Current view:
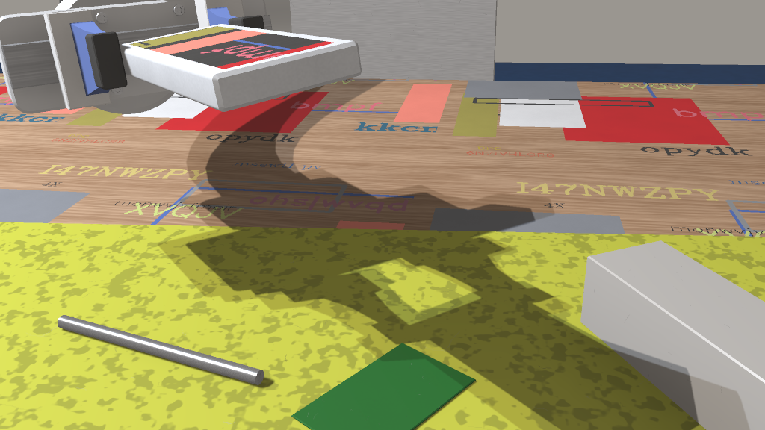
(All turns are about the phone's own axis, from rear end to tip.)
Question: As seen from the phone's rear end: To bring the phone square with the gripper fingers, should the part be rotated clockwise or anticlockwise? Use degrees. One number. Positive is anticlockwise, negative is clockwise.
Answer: 4
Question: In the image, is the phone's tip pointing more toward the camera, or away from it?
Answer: Toward
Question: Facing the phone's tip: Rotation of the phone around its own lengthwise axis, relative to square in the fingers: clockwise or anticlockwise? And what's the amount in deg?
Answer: Anticlockwise, 4°
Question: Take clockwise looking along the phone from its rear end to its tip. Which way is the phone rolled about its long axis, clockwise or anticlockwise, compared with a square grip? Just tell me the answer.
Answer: Clockwise
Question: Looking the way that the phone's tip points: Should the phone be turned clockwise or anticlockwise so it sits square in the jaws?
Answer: Anticlockwise
